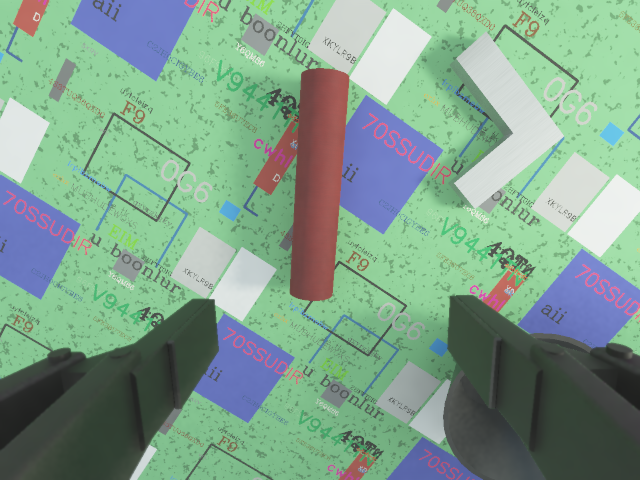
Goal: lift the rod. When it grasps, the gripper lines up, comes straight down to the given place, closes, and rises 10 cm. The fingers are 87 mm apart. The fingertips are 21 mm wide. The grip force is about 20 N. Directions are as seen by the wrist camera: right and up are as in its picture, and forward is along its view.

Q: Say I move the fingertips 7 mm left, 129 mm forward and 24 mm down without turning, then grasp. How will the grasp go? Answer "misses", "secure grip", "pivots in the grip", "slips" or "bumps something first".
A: misses
